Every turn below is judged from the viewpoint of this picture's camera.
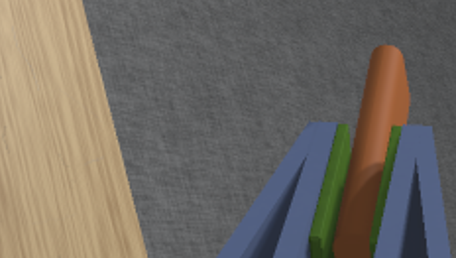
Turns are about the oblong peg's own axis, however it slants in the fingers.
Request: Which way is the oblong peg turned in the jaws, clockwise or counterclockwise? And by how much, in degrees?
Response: counterclockwise, 6 deg
